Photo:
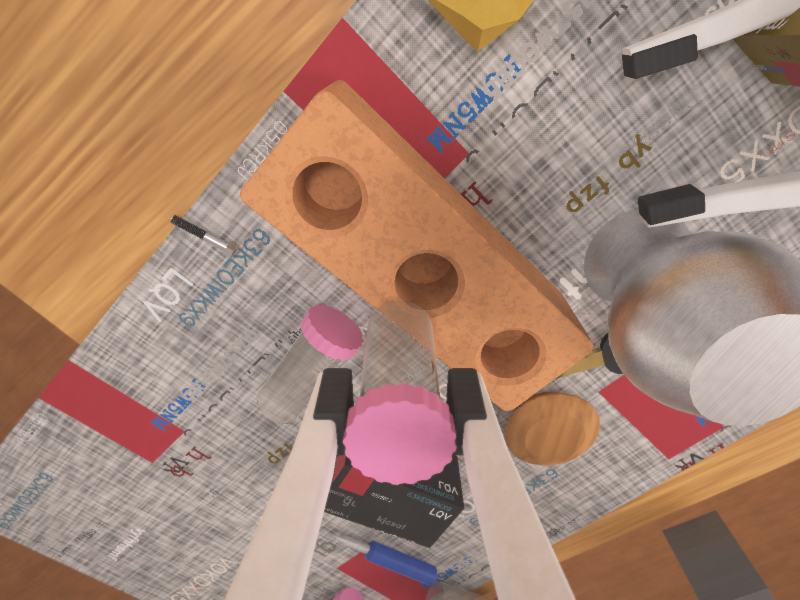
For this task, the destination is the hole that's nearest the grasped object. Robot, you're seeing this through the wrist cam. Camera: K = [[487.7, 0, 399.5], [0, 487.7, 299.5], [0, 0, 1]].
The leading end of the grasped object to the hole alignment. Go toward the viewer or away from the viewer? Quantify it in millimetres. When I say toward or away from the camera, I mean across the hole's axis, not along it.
Toward, 10 mm

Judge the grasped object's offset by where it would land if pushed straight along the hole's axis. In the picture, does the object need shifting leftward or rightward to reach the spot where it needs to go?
It needs shifting rightward.

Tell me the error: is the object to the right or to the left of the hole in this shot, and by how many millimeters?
To the left, 10 millimeters

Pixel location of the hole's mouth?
[426, 285]

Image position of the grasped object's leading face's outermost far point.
[401, 352]

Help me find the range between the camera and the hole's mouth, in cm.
16.4 cm

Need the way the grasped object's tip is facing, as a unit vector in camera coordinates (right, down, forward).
[0.00, -0.47, 0.88]

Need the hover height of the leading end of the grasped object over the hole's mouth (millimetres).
11 mm

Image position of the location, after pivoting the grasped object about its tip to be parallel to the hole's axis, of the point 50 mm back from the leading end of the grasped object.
[399, 439]

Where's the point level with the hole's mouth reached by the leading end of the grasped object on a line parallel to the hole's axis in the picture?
[399, 311]
